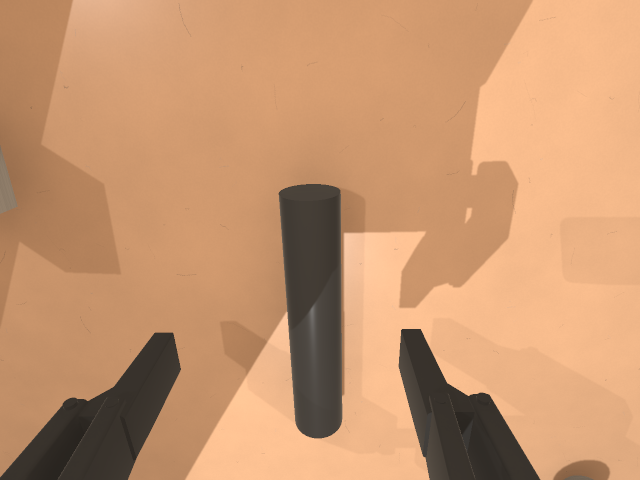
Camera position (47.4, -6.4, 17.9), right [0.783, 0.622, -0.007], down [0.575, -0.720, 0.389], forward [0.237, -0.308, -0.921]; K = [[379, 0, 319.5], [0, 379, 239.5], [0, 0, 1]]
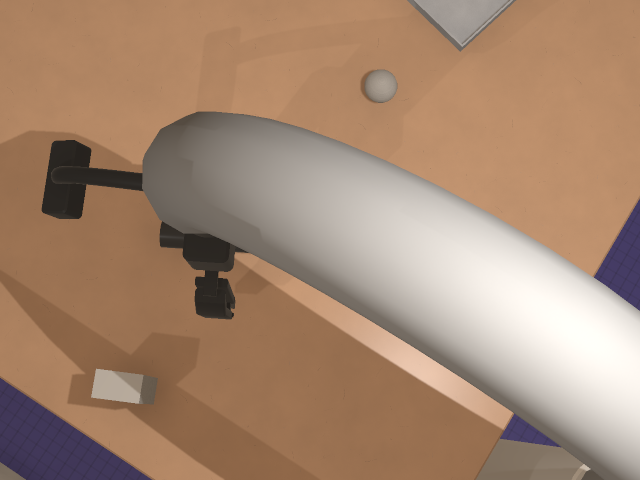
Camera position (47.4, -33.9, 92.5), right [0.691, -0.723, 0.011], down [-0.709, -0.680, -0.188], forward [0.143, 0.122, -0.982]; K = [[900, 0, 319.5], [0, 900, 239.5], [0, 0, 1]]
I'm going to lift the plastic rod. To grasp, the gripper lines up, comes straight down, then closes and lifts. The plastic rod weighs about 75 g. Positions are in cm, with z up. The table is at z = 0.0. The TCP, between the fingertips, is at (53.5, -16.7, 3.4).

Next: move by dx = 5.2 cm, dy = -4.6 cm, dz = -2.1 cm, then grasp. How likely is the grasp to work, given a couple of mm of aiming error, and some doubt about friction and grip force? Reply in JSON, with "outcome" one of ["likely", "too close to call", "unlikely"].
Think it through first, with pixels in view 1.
Open fingertips: (227, 420) and (404, 418)
Their height above the table: 1.2 cm
Way in: clear.
The fingers overlap it by 1.5 cm from their tips.
Width at the pads: 2.7 cm
Once gripped, the pads press on it head-on.
Weight: about 75 g
Center of mass: (314, 320), 6.7 cm horizontally from the middle of where it's gripped
The pads can hold that.
Answer: {"outcome": "likely"}
